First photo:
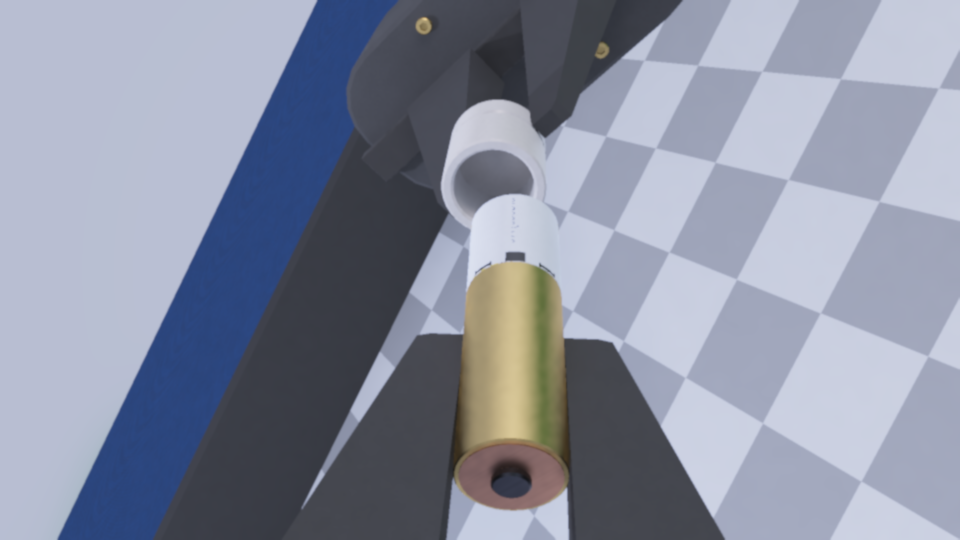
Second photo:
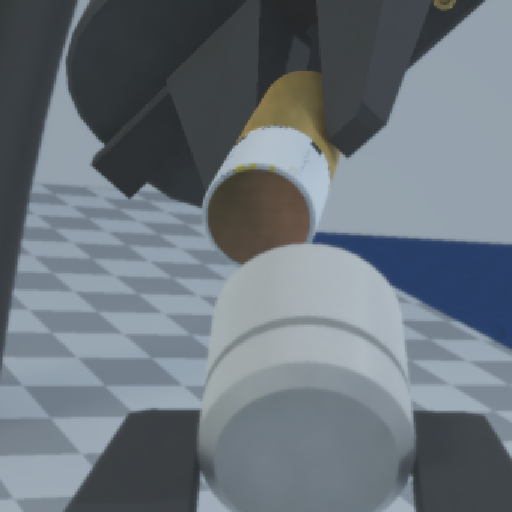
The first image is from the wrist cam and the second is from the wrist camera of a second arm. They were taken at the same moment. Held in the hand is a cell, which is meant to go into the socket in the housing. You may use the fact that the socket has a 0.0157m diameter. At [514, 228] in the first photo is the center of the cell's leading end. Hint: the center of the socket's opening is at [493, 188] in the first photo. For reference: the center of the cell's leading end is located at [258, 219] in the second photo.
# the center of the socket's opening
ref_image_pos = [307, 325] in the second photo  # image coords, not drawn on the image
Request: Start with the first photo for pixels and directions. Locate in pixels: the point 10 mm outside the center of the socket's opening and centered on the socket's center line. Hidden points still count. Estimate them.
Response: [491, 211]

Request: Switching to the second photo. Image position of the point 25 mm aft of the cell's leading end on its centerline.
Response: [285, 160]

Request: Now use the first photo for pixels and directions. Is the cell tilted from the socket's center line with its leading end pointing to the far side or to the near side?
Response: Near side

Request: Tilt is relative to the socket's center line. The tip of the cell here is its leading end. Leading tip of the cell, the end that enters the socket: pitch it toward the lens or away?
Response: Away

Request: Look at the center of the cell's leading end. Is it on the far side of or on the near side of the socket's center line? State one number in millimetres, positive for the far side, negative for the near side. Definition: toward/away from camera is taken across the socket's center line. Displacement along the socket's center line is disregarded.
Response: -4.4

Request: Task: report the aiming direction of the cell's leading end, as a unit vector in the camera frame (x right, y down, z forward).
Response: [0.04, -0.64, 0.77]

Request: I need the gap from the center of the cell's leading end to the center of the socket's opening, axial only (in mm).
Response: 24.7

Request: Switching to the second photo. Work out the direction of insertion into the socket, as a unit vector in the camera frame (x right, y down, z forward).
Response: [-0.02, 0.52, -0.85]

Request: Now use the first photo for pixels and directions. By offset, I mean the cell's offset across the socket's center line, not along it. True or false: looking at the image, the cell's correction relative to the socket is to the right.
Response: False

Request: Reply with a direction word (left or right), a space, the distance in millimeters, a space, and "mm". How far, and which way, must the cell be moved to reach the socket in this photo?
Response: left 4.2 mm

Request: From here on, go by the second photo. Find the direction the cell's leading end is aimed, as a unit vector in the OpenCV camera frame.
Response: [-0.13, 0.39, -0.91]

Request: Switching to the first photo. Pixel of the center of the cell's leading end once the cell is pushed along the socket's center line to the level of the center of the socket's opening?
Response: [517, 169]

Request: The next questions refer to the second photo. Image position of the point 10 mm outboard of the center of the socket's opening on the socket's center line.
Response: [307, 278]

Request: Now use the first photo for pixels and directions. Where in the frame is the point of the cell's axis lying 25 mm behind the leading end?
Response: [513, 334]

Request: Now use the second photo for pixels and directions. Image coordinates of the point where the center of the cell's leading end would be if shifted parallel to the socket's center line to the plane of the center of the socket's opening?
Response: [250, 325]

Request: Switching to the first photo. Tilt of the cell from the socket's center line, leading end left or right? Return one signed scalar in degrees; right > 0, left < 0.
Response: -1
